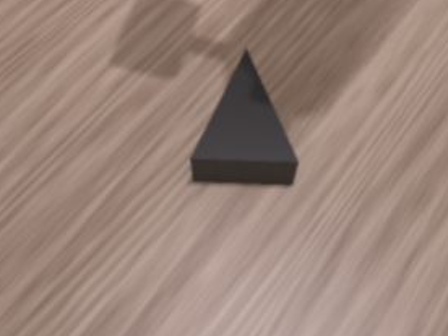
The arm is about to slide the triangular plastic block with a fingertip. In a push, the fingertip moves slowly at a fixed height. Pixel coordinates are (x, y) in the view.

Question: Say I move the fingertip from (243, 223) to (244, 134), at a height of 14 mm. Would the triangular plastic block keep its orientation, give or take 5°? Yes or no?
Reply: Yes

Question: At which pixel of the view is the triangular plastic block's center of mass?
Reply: (244, 132)
